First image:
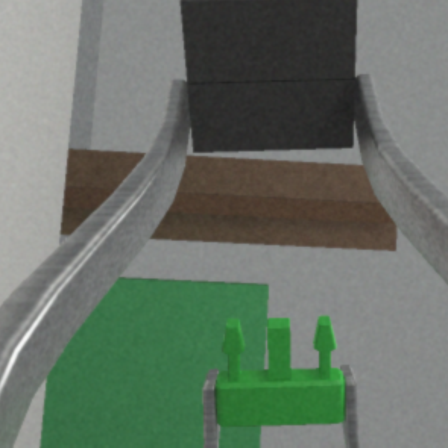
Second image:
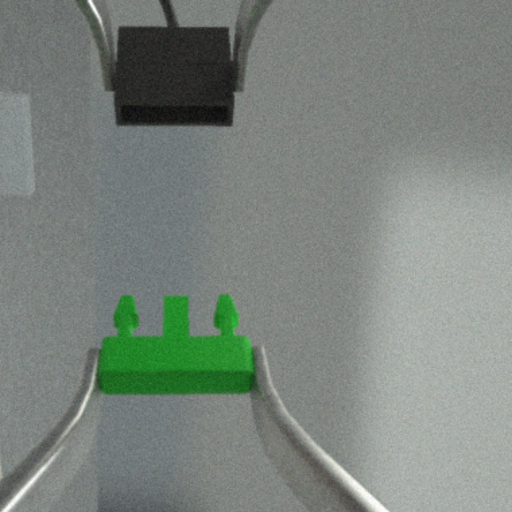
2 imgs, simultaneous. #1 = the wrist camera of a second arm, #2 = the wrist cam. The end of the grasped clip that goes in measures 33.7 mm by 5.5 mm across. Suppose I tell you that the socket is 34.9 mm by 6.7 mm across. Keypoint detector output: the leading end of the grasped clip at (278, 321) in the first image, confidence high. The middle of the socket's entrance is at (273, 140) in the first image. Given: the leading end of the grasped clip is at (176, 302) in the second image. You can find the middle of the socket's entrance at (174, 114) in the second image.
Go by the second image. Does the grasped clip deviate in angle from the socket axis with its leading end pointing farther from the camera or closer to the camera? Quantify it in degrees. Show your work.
If it were straight, the grasped clip would be seen about 57° from end-on
It's seen about 40° from end-on
Its rear end leans 57 - 40 = 17° closer to the camera, so its leading end points farther from the camera
Answer: Farther, 17°
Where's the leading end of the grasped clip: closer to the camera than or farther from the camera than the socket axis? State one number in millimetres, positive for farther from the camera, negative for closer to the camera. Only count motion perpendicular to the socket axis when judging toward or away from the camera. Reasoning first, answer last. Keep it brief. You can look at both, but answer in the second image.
The second image: leading end at (176, 302), socket at (174, 114)
The first image: leading end at (278, 321), socket at (273, 140)
Let g be the gap along the axis, d the offset away from the second image's camera, and s the offset to the right in the second image
s ≈ 0.1 mm
In the second image it looks 49.3 mm out along the axis: 0.65 g + 0.76 d = 49.3
In the first image it looks 53.2 mm out along the axis: 0.86 g - 0.51 d = 53.2
Solving: g = 66.6 mm, d = 7.9 mm
Answer: 7.9
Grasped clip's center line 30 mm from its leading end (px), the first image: (280, 415)
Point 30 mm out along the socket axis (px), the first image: (275, 238)
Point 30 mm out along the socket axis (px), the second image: (175, 183)
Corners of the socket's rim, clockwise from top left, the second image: (119, 105), (229, 105), (228, 122), (120, 122)
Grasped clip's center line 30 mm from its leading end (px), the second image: (176, 382)
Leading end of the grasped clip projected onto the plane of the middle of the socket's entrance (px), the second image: (174, 133)
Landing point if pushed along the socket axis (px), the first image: (272, 123)
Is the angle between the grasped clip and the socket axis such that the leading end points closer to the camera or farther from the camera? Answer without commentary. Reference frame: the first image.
Farther
